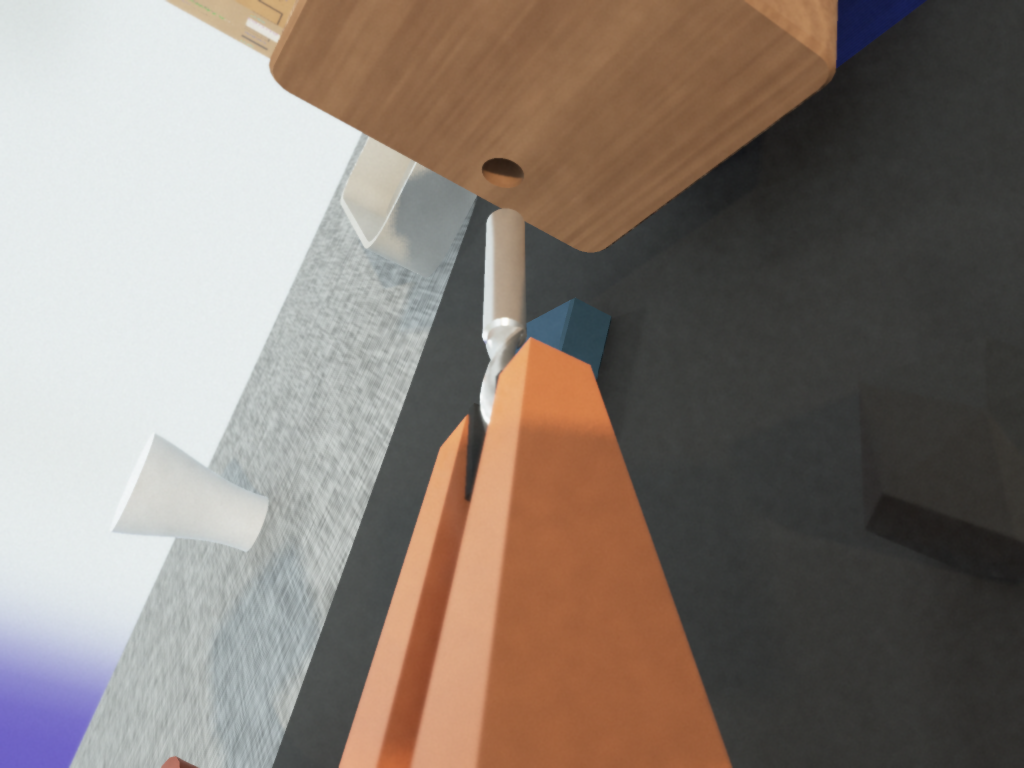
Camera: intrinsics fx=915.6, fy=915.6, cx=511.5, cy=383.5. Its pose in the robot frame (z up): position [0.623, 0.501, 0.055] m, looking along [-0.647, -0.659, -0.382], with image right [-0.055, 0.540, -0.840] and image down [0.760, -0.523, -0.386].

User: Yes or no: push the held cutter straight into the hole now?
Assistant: No. Tilt the held cutter's rear end 7° to the left and 20° further from the camera, pivoting on its leading end. Shift the held cutter 2 mm to the left and 2 mm nearer to the camera. Then guide it straight in.
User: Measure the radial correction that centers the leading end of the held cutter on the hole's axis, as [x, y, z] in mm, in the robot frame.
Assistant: [0.2, 0.6, 2.7]
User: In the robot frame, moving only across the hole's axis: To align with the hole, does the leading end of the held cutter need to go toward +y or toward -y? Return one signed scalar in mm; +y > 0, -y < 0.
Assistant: 1
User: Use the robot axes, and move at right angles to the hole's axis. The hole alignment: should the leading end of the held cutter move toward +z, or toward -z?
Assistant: +z
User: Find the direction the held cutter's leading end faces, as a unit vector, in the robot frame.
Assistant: [-0.99, -0.12, -0.01]
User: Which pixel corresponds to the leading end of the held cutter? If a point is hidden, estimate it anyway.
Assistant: [505, 222]
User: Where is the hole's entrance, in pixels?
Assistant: [502, 173]
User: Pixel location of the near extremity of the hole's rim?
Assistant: [506, 158]
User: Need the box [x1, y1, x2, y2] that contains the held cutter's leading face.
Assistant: [490, 209, 520, 235]
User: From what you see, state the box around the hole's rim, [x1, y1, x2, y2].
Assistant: [481, 157, 524, 187]
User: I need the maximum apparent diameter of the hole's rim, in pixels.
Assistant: 43 px
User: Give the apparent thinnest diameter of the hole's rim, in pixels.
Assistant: 28 px
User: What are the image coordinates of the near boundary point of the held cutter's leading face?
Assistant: [508, 209]
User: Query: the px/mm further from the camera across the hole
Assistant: 4.2
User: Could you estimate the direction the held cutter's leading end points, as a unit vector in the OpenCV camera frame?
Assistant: [0.00, -0.68, 0.73]
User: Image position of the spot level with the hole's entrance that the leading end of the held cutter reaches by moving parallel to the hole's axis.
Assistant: [515, 183]
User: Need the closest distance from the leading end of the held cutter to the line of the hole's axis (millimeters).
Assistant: 3 mm
